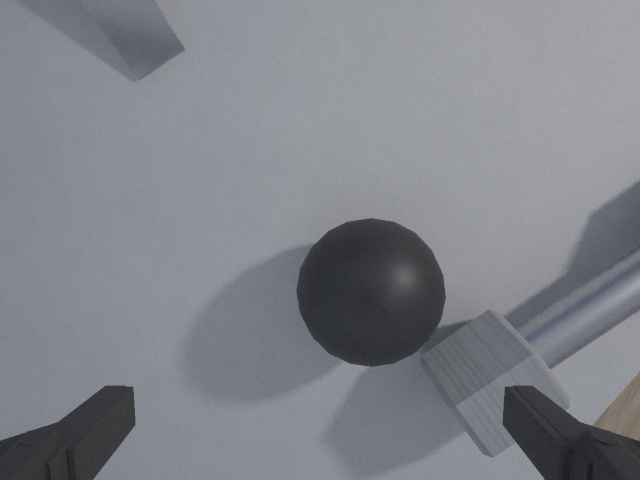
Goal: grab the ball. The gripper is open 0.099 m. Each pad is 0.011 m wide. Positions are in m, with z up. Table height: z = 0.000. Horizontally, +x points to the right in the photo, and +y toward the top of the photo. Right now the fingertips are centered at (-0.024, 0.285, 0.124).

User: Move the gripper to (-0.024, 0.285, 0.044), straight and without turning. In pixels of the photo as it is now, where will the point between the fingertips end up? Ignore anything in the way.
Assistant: (319, 313)

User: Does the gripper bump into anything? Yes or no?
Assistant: Yes

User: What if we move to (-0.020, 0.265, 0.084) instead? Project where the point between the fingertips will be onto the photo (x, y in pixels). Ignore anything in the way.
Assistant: (332, 399)

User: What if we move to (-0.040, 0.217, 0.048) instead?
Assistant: (285, 456)
